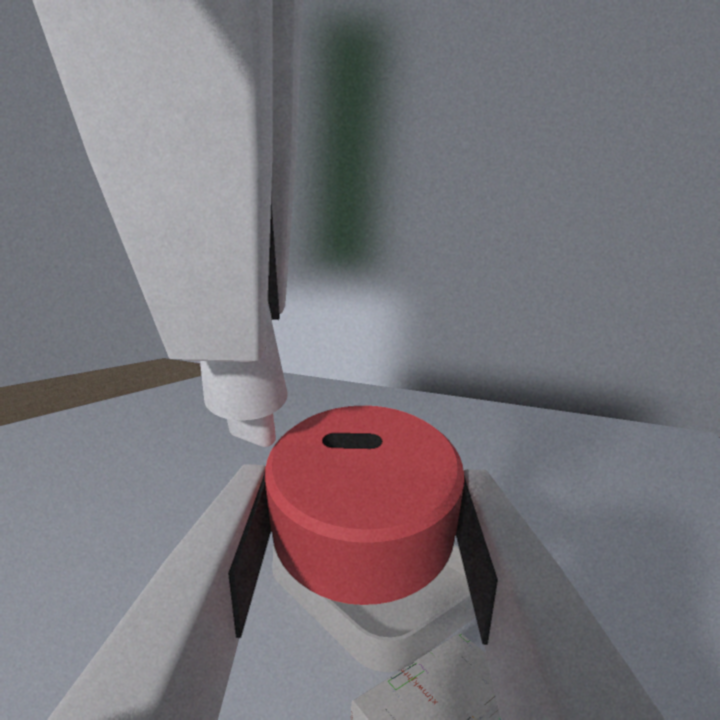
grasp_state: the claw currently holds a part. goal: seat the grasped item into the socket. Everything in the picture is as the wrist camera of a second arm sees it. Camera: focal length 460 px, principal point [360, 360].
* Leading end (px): [252, 435]
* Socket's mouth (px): [352, 440]
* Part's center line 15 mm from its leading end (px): [243, 379]
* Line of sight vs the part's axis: 50 degrees
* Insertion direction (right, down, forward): [-0.01, 0.88, 0.47]
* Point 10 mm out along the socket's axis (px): [352, 402]
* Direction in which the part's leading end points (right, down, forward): [0.00, 0.85, 0.53]
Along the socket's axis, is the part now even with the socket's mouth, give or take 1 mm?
Yes
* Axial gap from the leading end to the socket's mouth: 0 mm
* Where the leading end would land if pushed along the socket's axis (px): [252, 437]
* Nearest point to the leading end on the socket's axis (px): [352, 439]
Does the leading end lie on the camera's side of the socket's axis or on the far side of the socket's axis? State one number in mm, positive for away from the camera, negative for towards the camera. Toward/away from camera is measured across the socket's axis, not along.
+4
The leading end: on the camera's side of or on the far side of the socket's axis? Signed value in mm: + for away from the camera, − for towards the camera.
+4
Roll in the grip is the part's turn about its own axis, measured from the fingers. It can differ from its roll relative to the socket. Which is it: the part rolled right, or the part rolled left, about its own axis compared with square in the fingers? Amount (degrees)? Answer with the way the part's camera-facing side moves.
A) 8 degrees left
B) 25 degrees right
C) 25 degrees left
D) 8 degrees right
C
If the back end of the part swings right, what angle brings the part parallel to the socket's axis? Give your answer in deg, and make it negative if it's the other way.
+1
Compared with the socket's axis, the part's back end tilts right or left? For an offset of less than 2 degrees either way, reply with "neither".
neither
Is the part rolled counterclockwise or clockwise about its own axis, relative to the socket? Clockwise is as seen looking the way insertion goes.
Clockwise
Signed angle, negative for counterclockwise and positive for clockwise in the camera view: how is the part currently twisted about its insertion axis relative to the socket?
25°
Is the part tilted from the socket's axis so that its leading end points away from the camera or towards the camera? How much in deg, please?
Away, 4 degrees
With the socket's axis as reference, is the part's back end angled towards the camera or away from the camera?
Towards
